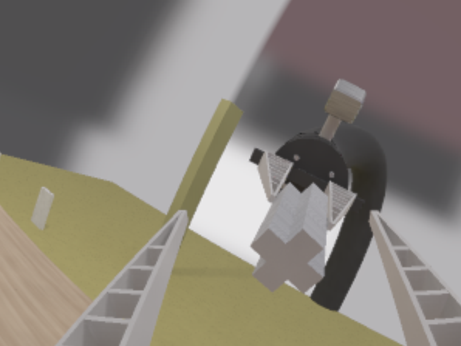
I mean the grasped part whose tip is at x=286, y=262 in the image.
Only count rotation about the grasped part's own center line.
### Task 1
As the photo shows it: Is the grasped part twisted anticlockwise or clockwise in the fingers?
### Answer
clockwise
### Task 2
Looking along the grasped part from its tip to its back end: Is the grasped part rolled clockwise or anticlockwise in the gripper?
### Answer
clockwise
